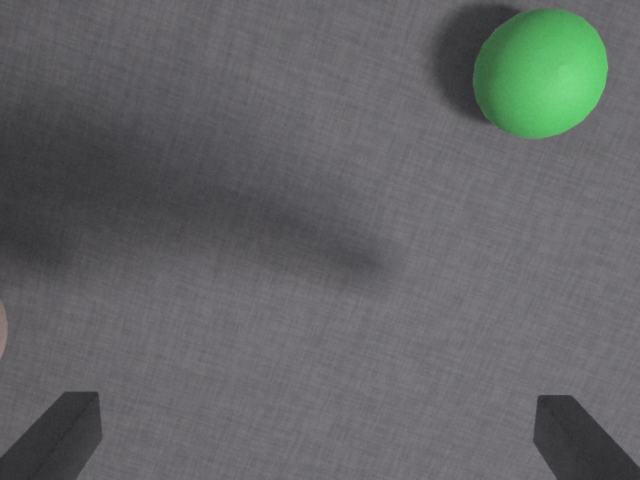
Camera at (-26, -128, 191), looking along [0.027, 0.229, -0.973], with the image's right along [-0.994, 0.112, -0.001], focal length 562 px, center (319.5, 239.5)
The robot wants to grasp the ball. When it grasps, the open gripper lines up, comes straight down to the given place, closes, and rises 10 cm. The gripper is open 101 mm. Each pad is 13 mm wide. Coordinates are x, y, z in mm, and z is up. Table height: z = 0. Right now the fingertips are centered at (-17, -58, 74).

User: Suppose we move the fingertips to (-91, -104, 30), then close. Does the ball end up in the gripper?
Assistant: No.

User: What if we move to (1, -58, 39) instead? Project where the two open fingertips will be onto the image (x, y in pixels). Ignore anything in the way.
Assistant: (84, 359) and (429, 361)

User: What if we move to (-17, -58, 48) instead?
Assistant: (135, 366) and (500, 369)

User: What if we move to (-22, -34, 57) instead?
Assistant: (158, 460) and (530, 463)

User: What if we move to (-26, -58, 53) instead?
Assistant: (163, 371) and (538, 374)

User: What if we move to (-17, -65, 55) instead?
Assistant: (122, 353) and (507, 356)
